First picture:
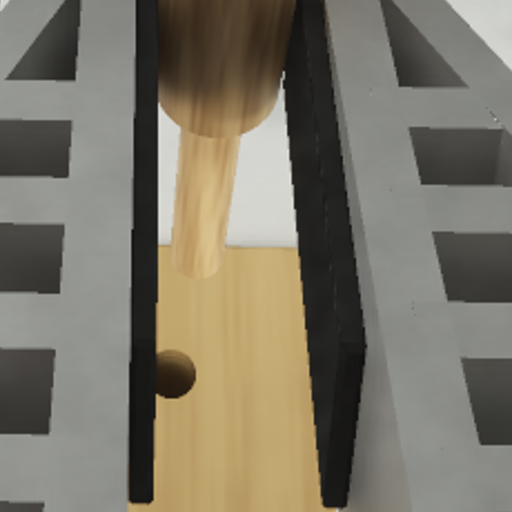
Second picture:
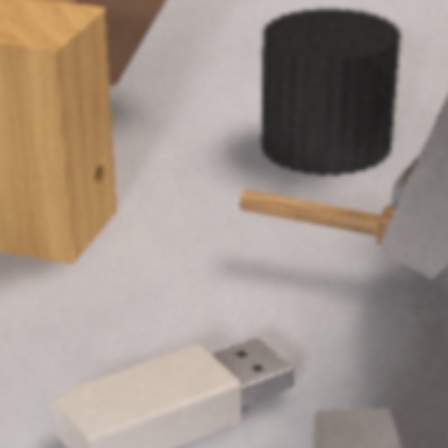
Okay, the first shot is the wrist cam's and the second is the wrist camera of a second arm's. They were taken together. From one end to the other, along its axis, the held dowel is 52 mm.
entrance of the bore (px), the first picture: [171, 373]
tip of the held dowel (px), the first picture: [196, 253]
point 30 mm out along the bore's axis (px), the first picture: [181, 264]
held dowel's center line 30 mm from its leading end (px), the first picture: [216, 79]
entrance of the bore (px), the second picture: [99, 175]
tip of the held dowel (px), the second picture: [242, 200]
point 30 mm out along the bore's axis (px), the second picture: [232, 195]
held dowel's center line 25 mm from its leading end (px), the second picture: [360, 222]
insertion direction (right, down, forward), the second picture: [-0.94, -0.19, 0.28]
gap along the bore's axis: 32.6 mm
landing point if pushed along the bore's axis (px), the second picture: [97, 178]
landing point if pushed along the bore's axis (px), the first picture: [183, 374]
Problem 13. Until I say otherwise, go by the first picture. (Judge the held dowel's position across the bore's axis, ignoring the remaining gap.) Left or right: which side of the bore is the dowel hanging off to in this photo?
right
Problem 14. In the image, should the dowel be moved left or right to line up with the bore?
Left
